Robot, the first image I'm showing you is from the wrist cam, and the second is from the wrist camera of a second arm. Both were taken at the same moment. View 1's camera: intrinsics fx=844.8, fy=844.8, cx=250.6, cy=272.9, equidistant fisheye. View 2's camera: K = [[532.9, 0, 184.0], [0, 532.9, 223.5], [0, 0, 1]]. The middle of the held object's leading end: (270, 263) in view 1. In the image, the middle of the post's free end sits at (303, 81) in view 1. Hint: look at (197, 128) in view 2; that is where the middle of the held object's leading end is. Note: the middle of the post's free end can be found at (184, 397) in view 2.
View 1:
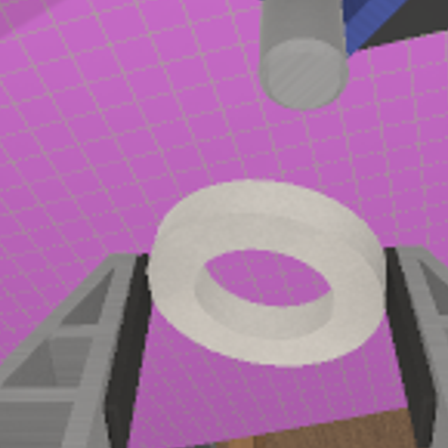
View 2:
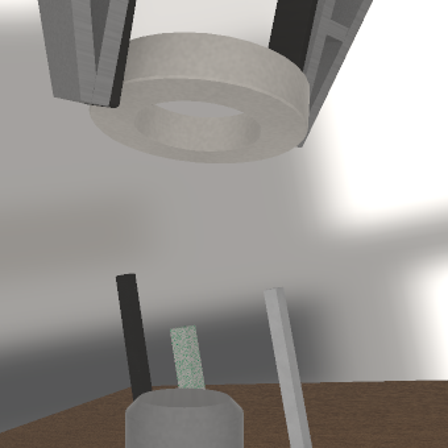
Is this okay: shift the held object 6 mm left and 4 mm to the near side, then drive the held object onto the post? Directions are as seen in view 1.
Not yet. That move goes the wrong way. Tilt the held object's back end 8° right, pivoting on its leading end. Shift the held object 6 mm right and 4 mm to the near side. Then guide it straight on.

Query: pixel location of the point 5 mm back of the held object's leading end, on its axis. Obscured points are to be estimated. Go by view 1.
(265, 288)

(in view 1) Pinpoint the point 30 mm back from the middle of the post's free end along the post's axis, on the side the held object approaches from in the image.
(307, 191)

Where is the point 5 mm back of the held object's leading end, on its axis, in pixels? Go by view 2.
(200, 101)

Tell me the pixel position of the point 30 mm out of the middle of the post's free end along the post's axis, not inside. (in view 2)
(184, 195)

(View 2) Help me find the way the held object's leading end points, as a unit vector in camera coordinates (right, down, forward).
[-0.10, 0.97, -0.20]

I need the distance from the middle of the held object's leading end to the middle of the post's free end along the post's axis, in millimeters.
42 mm

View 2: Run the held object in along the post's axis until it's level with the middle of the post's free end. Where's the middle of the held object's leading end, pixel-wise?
(198, 388)

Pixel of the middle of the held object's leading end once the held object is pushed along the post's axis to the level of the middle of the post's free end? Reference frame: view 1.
(272, 96)

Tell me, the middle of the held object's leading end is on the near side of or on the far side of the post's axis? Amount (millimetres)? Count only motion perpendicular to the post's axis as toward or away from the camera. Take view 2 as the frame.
Far side, 7 mm

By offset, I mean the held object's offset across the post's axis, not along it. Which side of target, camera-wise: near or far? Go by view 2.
Far.
